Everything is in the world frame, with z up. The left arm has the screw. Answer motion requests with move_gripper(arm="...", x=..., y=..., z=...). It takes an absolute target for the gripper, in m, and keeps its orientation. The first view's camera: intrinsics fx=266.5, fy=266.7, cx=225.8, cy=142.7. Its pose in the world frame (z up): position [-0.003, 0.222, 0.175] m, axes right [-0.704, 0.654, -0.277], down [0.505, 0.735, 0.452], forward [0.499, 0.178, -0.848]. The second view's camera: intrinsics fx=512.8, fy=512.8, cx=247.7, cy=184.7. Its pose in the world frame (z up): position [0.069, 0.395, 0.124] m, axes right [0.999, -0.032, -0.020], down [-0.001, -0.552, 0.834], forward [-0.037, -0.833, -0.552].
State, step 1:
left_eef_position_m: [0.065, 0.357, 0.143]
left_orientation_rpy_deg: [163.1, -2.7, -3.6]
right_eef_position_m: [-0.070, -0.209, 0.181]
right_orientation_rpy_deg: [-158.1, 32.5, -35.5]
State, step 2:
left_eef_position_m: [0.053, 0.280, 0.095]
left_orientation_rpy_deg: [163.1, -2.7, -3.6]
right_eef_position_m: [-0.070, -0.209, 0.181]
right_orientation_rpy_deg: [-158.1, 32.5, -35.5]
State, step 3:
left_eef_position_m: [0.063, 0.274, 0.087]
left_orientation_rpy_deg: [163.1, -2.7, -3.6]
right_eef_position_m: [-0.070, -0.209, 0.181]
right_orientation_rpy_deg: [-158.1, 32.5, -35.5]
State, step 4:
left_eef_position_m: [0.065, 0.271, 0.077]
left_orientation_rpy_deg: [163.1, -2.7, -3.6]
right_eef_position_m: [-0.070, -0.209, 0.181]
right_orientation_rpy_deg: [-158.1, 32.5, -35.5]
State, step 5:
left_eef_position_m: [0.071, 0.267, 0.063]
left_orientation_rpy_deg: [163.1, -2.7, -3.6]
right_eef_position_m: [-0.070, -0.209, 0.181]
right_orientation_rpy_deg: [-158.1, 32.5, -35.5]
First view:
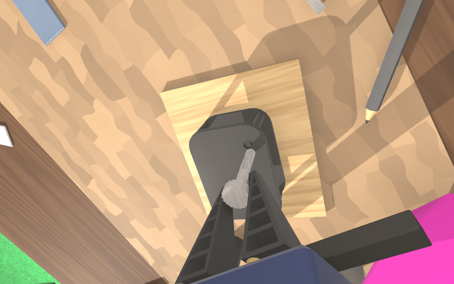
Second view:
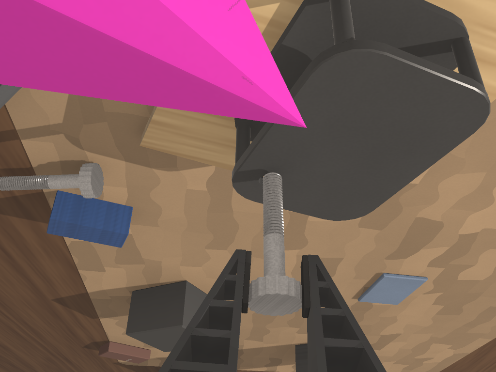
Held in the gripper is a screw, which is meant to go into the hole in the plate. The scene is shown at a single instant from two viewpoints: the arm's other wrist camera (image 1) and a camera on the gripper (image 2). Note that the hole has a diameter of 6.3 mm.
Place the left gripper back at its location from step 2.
move_gripper(arm="left", x=0.053, y=0.280, z=0.095)
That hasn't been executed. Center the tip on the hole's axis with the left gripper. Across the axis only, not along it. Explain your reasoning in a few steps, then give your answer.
Now at [0.071, 0.267, 0.063]
Move by [-0.001, -0.004, 0.000]
x: 0.071 - 0.001 = 0.070
y: 0.267 - 0.004 = 0.263
z: 0.063 + 0.000 = 0.063
Answer: move_gripper(arm="left", x=0.070, y=0.263, z=0.063)
